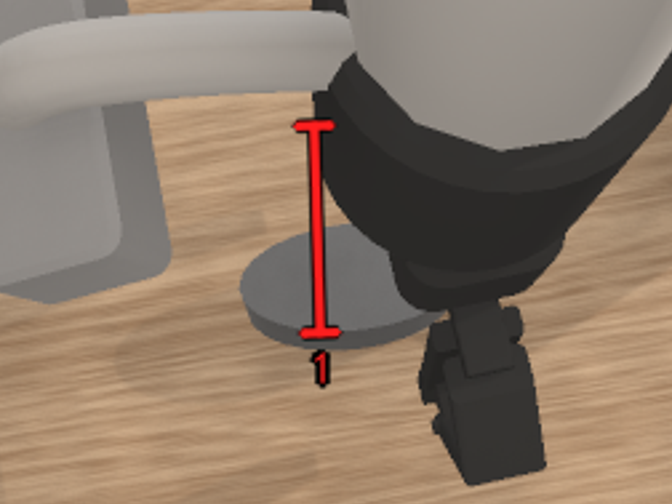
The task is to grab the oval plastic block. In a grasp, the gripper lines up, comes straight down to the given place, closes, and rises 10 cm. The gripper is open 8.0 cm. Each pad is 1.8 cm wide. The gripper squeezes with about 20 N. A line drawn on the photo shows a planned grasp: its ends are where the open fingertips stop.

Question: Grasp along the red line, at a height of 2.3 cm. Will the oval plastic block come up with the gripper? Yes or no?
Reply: No
